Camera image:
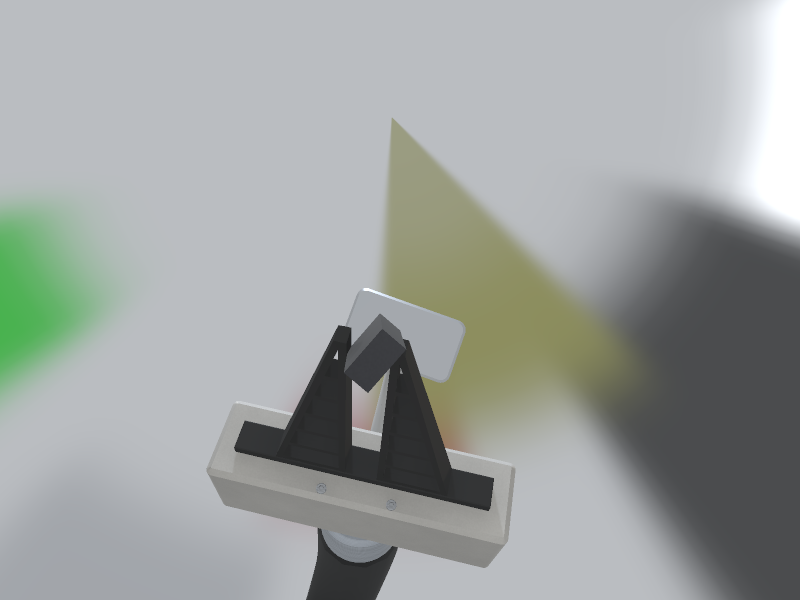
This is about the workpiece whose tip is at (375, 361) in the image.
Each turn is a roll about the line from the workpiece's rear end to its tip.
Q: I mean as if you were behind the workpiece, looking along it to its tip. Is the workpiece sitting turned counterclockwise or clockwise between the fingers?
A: counterclockwise
